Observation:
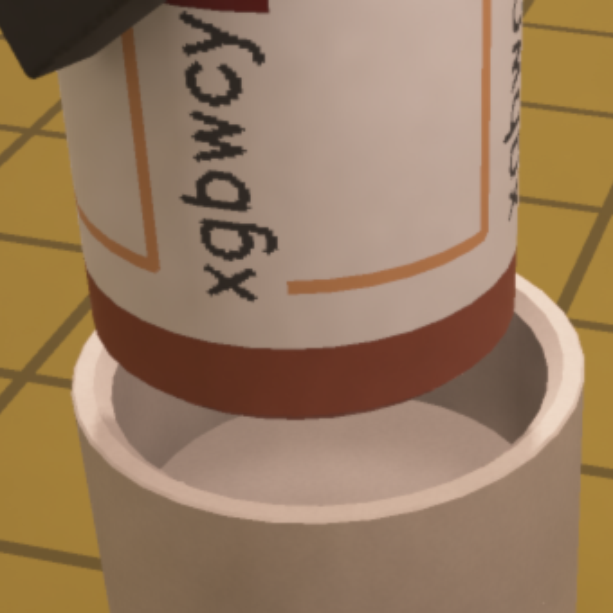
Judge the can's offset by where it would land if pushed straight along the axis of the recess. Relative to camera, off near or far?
Far

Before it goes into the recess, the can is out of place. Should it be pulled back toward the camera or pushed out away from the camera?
Pulled back

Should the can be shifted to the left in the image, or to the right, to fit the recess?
It should be shifted to the right.

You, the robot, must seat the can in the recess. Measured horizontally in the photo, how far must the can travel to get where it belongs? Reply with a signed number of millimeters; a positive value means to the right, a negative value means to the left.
+2.6 mm
